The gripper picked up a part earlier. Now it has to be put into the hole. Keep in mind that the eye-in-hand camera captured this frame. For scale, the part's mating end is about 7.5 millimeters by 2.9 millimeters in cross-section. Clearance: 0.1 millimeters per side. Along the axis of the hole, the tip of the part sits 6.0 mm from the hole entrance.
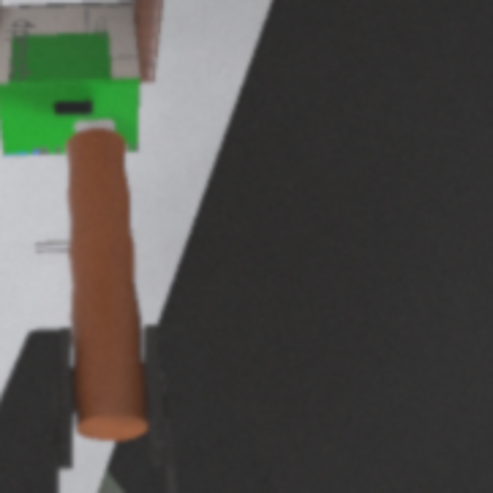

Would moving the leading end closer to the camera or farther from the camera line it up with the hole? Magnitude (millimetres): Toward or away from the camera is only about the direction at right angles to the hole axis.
0 mm
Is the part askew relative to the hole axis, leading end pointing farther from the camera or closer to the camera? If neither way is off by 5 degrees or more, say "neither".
Closer
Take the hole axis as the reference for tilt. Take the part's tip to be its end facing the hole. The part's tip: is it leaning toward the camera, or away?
toward
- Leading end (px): (94, 126)
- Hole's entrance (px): (73, 108)
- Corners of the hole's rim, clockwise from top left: (54, 102), (92, 100), (93, 114), (55, 115)
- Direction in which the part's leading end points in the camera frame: [-0.04, -0.81, 0.58]
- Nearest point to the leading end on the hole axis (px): (74, 125)
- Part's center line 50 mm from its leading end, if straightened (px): (102, 314)
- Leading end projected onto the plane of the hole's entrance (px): (93, 108)
